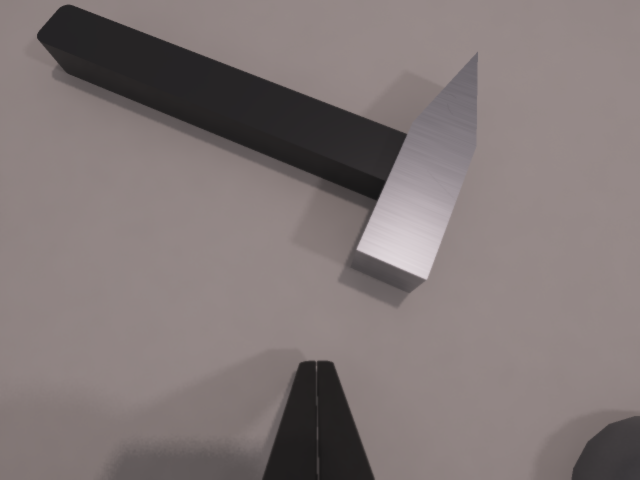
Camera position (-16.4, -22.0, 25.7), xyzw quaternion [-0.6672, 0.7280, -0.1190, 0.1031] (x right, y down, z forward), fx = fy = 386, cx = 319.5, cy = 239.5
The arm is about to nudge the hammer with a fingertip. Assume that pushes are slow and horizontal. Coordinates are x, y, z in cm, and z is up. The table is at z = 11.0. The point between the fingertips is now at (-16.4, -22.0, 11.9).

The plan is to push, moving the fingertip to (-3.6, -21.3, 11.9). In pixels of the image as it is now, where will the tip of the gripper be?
(276, 63)

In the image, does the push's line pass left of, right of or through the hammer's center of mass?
Left of it

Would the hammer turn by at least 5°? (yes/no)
yes
